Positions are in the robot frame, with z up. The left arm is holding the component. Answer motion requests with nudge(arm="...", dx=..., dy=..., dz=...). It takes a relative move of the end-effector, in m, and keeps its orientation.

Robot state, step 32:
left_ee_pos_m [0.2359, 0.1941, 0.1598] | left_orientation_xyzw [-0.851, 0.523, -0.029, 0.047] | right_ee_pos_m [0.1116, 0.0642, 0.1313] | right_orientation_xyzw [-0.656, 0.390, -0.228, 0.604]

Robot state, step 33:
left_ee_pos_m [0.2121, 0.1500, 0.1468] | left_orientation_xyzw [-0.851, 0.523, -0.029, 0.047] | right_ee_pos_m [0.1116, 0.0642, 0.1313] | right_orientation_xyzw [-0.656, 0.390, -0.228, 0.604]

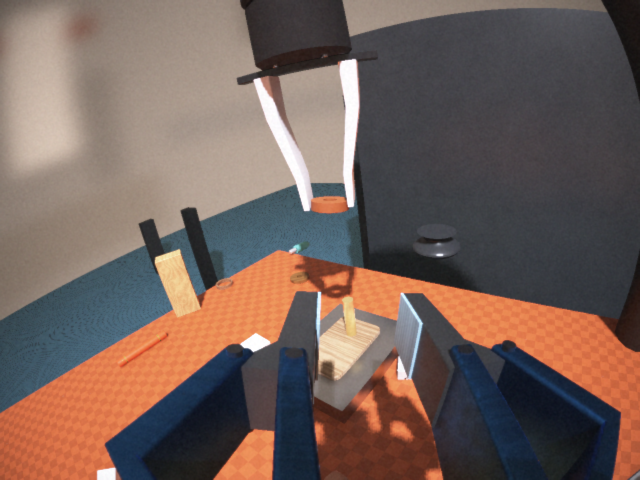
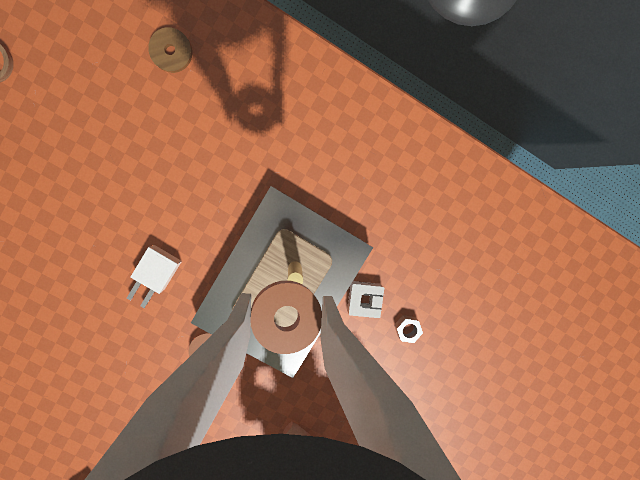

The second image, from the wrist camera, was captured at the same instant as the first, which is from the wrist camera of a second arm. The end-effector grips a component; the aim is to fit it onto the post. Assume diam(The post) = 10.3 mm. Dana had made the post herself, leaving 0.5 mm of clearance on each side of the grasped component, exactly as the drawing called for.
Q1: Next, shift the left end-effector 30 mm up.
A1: nudge(arm="left", dx=0.0000, dy=0.0000, dz=0.0300)
